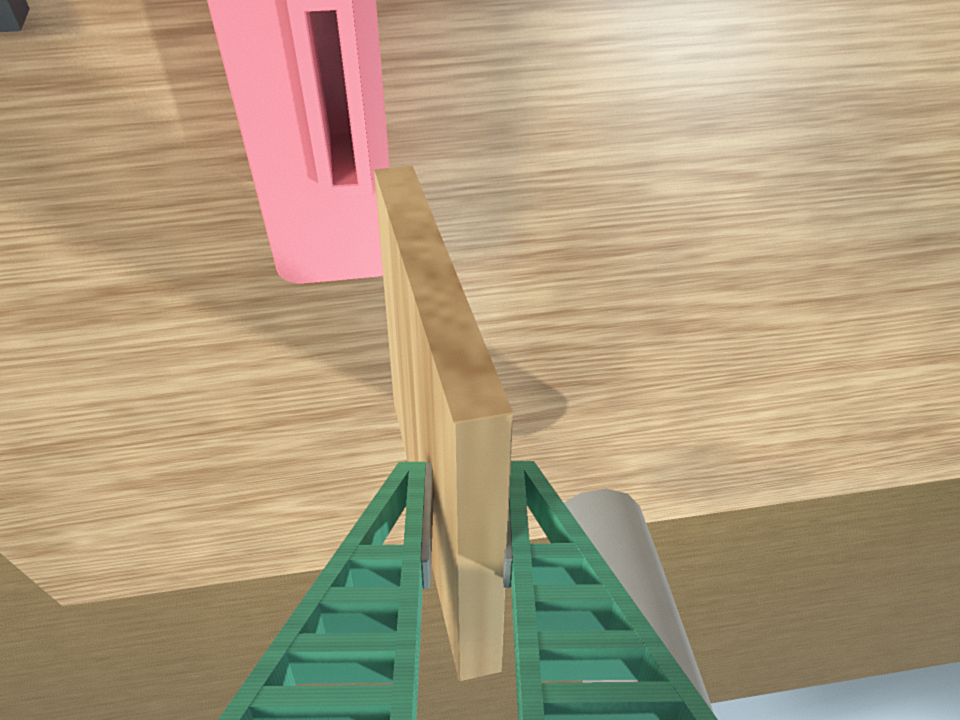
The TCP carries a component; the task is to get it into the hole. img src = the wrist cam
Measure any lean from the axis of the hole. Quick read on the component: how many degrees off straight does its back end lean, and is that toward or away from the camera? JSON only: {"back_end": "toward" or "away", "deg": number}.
{"back_end": "toward", "deg": 13}
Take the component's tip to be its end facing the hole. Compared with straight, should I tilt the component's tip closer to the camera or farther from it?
Closer to the camera.
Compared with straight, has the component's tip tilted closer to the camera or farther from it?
Farther from the camera.
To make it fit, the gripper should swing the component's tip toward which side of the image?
Right
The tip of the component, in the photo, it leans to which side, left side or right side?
left
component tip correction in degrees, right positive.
5
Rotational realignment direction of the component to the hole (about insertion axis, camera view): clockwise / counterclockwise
counterclockwise
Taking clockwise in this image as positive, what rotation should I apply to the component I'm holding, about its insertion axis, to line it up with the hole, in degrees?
-2°
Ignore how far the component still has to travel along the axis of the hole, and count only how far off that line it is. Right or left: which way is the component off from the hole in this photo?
It's off to the right.
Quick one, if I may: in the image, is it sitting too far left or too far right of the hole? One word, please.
right
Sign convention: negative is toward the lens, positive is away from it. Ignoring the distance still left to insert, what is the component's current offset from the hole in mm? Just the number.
-15.9
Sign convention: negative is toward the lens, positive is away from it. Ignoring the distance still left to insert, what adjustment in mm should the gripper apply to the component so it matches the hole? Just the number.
15.9
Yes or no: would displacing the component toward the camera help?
No
